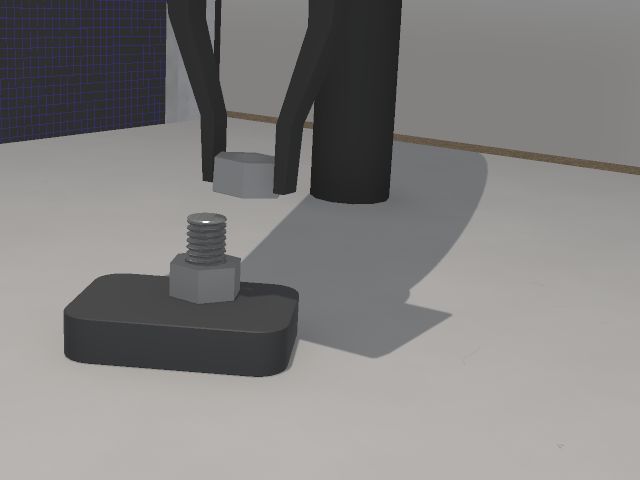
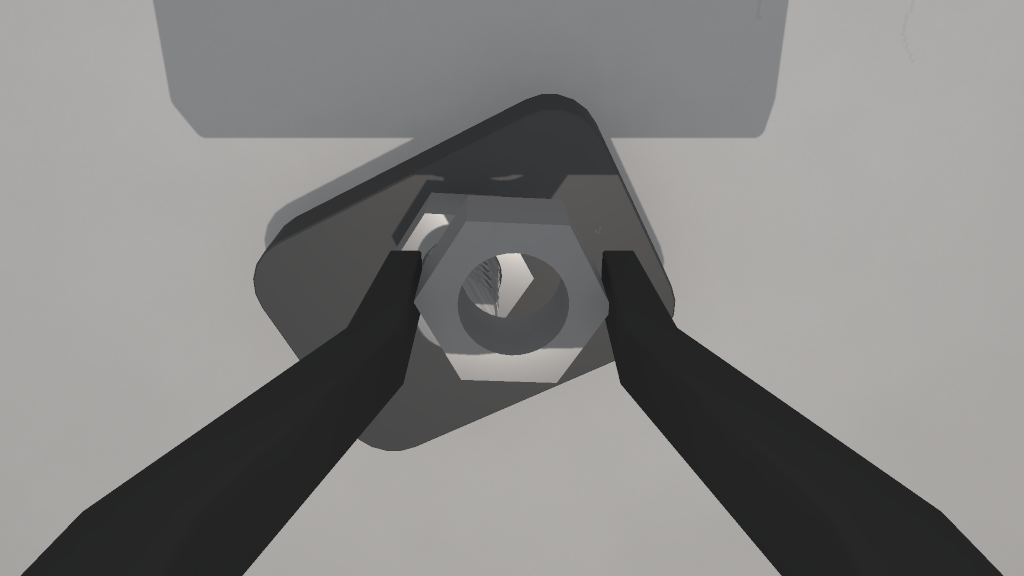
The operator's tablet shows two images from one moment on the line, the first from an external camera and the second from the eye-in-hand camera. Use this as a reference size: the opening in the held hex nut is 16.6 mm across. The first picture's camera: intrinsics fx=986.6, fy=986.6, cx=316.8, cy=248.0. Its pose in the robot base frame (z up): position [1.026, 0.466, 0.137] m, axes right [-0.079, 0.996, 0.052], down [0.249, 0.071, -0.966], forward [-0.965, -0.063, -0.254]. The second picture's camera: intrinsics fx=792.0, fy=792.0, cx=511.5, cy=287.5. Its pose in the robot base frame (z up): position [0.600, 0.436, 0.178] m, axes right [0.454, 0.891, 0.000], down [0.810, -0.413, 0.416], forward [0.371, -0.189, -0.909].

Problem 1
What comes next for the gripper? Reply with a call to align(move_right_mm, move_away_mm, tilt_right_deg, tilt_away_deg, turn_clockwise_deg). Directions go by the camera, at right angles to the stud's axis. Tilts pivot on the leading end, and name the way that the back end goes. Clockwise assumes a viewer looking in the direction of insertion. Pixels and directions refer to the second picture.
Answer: align(-9.0, 13.4, -1, 2, 0)
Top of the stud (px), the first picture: [207, 216]
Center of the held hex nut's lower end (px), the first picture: [247, 191]
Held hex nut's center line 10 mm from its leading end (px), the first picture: [249, 166]
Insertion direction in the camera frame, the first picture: [-0.05, 0.97, 0.25]
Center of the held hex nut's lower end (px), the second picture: [511, 272]
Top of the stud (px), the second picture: [455, 314]
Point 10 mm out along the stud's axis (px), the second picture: [451, 340]
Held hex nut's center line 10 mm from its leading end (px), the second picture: [512, 296]
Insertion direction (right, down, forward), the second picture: [0.00, -0.42, 0.91]
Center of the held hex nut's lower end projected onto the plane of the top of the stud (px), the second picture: [511, 250]
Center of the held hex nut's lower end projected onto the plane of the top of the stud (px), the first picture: [246, 215]
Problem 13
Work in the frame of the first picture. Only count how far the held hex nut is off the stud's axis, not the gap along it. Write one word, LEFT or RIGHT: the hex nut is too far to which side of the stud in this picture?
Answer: RIGHT
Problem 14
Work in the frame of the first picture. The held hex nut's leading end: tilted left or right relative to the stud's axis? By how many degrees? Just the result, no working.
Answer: Left, 2.5 degrees
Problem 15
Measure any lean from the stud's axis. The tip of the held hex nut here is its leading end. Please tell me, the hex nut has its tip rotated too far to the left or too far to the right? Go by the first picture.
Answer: Too far to the left.
